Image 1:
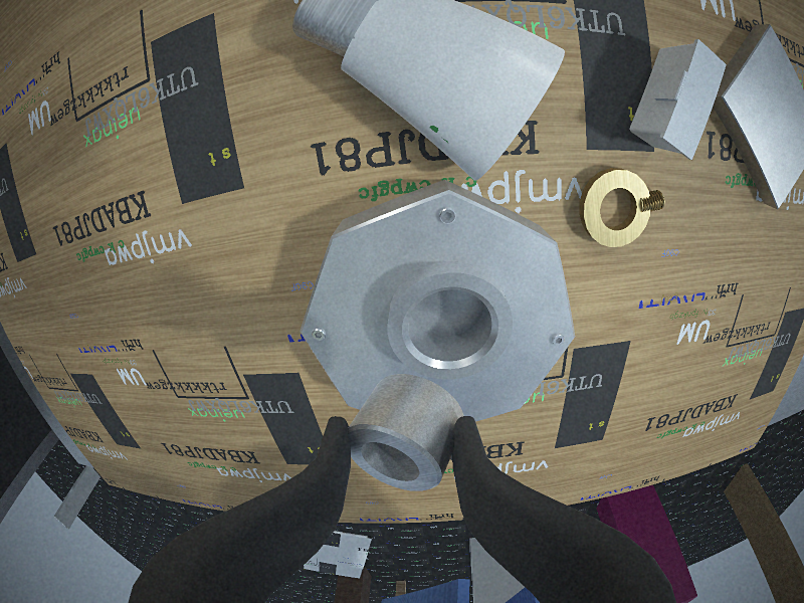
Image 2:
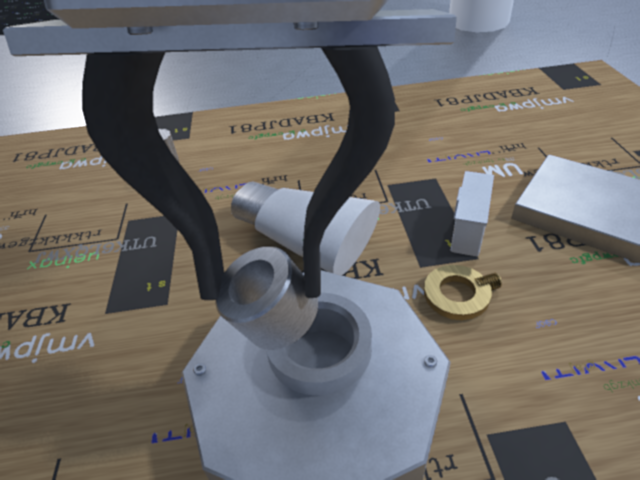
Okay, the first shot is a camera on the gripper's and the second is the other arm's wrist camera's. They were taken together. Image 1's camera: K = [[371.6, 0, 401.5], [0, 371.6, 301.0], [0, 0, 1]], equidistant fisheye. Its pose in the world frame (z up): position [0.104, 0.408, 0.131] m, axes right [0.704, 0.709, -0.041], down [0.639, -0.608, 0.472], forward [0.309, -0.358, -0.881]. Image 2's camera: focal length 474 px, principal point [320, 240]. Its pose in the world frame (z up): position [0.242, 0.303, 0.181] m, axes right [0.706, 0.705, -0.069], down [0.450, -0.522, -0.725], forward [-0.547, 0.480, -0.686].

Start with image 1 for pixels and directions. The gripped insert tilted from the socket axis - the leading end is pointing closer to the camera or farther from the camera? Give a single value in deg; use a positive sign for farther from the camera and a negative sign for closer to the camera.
-3.6

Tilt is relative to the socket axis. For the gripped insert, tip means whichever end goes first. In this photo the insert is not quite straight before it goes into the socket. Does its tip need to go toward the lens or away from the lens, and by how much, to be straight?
Away from the lens, 3.6°

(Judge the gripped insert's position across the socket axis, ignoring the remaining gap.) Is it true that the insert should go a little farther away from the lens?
No

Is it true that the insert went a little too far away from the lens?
Yes

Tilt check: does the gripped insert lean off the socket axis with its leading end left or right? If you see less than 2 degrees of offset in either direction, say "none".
right

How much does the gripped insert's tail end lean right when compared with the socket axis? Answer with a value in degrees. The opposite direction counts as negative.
-21.7
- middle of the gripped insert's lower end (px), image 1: [418, 410]
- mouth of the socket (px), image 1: [450, 330]
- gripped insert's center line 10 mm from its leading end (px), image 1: [403, 436]
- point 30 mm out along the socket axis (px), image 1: [458, 393]
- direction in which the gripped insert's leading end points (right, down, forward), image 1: [0.40, -0.51, 0.76]
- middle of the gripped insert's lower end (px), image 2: [281, 311]
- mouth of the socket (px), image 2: [317, 333]
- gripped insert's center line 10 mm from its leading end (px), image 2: [266, 296]
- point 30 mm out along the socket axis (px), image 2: [311, 282]
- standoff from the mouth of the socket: 26.8 mm
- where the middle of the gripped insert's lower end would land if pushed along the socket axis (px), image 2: [290, 356]
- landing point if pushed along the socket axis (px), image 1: [418, 354]

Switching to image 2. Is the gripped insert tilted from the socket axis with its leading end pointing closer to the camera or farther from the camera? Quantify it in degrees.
2.3 degrees farther

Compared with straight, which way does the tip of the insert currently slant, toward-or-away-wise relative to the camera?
Away from the camera
